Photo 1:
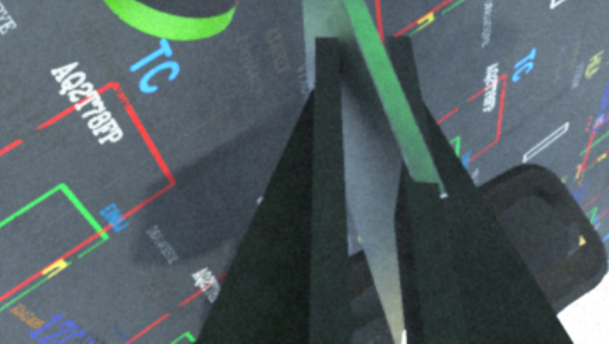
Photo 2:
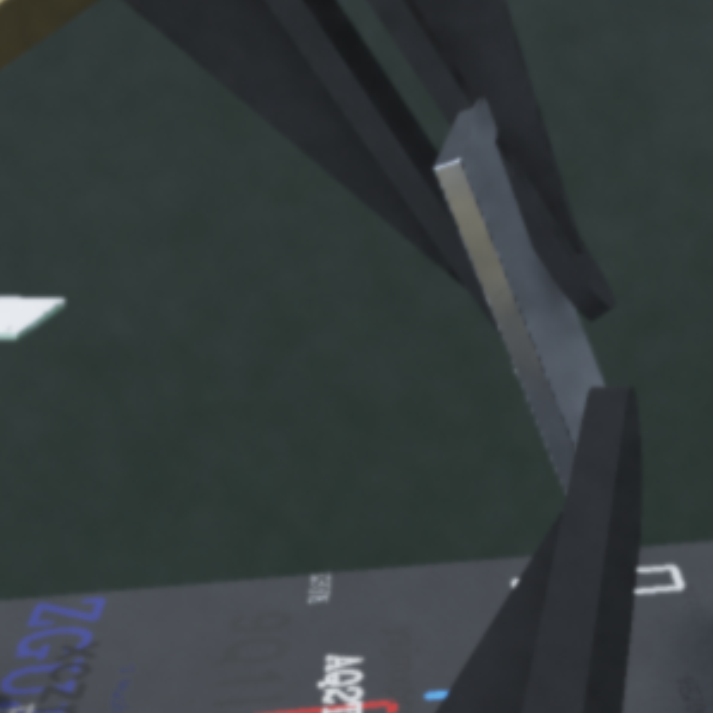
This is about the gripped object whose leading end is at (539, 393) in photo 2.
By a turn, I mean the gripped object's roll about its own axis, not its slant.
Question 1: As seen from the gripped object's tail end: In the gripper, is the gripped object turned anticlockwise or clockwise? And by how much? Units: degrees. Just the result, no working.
Anticlockwise, 15 degrees

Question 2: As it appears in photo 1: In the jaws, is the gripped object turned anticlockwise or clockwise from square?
Anticlockwise

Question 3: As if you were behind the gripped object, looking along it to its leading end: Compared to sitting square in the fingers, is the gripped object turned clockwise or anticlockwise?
Anticlockwise

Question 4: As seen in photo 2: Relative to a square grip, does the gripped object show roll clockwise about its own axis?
Yes
